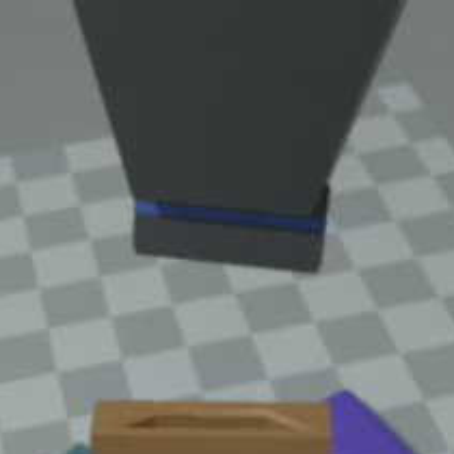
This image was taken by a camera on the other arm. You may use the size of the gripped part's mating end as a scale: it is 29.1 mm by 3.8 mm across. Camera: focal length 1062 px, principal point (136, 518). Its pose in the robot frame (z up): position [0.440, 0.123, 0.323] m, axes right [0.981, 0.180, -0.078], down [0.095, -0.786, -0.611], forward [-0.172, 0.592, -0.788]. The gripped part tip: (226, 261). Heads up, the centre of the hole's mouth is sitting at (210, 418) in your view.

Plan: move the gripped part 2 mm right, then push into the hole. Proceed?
No. That move goes the wrong way. Tilt the gripped part's rear end 3.7 degrees left and 11.7 degrees closer to the camera, pivoting on its tip. Turn it 10.8 degrees counterclockwise, as seen from its rear end. Move the gripped part 2 mm left. Then push it straight in.
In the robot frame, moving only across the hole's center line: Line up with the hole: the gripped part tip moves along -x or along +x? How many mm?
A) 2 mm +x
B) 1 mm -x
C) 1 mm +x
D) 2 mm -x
D
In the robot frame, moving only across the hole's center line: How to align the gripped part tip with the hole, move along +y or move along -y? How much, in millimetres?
0 mm
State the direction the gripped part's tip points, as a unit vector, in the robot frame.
[-0.04, -0.42, -0.91]
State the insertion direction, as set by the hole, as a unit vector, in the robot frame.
[0.00, -0.22, -0.98]
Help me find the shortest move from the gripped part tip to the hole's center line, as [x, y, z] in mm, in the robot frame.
[-2.3, -0.2, 0.1]
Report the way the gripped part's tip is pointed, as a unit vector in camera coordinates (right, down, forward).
[-0.04, 0.88, 0.47]
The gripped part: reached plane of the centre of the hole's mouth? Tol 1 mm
no
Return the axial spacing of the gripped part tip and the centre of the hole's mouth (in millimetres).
29 mm
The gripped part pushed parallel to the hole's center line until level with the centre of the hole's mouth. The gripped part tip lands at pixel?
(223, 418)
